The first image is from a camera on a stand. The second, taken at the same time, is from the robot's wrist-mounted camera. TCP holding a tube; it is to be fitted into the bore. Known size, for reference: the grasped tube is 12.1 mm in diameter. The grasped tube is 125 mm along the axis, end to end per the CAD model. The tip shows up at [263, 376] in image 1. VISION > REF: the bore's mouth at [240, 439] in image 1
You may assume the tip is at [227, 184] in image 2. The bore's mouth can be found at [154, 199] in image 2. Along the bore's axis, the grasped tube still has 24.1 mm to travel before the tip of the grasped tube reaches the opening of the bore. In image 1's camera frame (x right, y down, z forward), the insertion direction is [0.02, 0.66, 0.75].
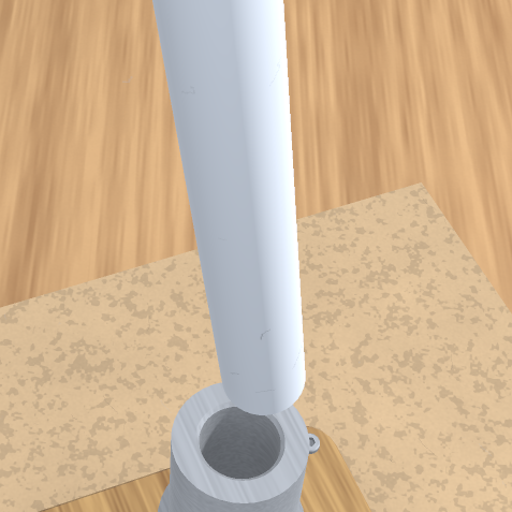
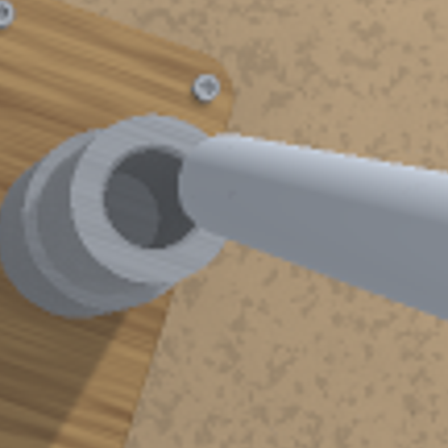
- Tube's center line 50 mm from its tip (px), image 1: [240, 186]
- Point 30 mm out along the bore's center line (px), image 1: [251, 334]
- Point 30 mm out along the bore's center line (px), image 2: [208, 173]
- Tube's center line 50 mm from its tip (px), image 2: [359, 221]
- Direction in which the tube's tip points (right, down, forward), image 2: [-0.16, -0.14, 0.98]
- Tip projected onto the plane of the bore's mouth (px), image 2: [182, 204]
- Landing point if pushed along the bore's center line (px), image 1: [252, 458]

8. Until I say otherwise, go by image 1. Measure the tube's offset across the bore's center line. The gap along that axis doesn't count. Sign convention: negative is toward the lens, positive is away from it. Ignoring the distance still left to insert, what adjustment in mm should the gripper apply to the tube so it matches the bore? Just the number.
3

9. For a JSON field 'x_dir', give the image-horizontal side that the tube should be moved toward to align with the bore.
left

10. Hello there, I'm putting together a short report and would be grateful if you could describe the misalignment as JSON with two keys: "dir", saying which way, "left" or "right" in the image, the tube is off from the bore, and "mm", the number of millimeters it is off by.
{"dir": "right", "mm": 2}

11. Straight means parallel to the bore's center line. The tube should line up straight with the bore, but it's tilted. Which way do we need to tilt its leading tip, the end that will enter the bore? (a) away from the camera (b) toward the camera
b

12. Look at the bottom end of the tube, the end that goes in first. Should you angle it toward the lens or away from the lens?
toward

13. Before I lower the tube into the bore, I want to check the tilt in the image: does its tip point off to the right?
Yes

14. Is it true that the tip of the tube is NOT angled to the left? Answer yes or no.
yes
